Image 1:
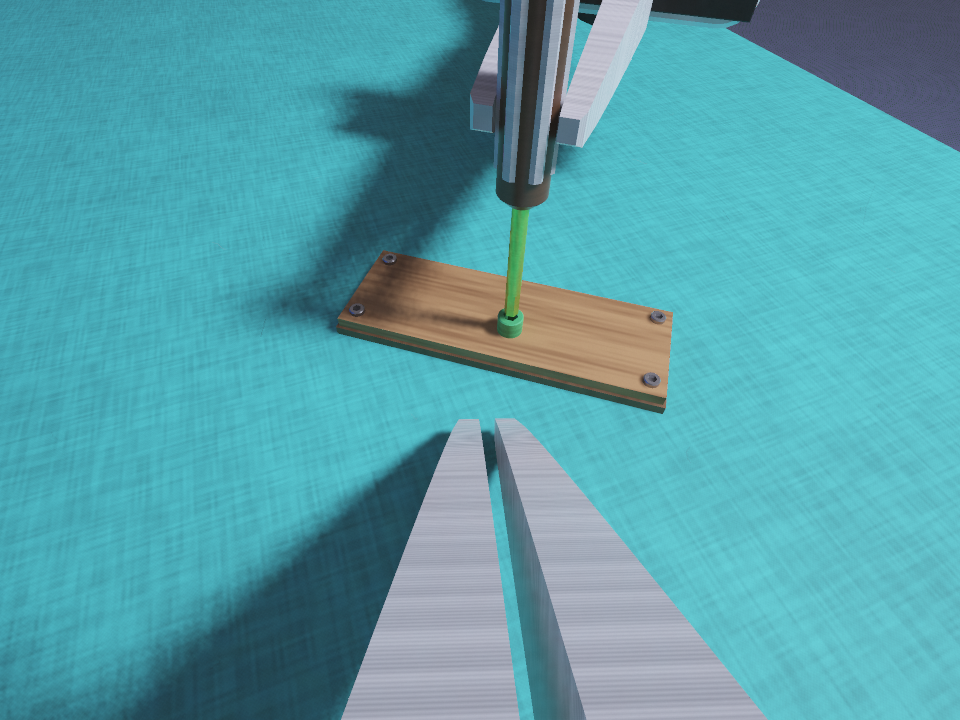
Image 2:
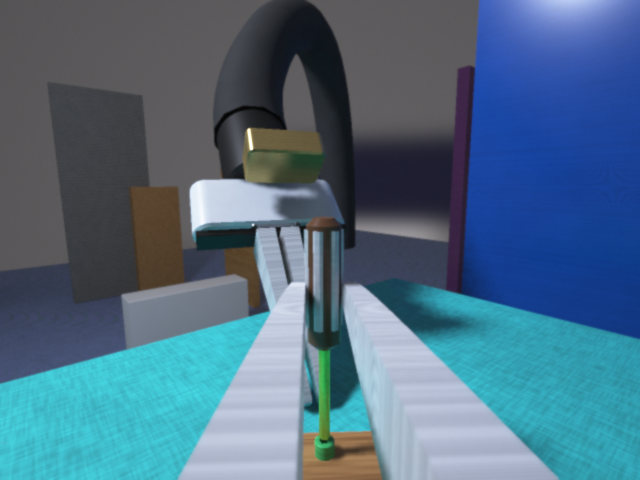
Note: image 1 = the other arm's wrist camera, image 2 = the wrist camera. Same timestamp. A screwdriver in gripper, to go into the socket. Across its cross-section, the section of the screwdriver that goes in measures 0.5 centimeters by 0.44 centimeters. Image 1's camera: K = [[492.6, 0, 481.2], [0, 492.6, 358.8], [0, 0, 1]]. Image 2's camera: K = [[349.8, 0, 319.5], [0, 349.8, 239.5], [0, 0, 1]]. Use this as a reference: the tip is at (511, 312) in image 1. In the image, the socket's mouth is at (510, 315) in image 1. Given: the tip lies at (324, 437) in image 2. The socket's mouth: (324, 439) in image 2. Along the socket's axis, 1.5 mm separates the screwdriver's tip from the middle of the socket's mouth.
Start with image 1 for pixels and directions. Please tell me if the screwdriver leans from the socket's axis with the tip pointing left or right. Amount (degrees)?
0°
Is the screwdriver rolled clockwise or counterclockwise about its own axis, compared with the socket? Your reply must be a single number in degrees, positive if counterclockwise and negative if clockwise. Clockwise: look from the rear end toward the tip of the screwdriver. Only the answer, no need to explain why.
0
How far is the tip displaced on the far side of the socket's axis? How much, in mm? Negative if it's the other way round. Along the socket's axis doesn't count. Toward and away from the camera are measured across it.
0.0
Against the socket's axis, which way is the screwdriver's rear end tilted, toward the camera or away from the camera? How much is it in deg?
0°
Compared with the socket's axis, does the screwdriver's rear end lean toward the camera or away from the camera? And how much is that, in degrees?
0°
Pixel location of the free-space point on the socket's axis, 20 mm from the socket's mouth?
(514, 272)
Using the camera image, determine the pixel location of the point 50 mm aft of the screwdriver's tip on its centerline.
(522, 184)
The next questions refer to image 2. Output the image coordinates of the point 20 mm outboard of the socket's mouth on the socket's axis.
(324, 400)
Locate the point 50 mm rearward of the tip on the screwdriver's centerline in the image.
(324, 335)
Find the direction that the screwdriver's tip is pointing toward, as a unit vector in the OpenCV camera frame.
[0.01, 0.99, 0.16]
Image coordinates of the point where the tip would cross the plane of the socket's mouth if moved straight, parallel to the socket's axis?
(324, 440)
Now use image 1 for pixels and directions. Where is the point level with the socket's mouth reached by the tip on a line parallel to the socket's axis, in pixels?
(510, 315)
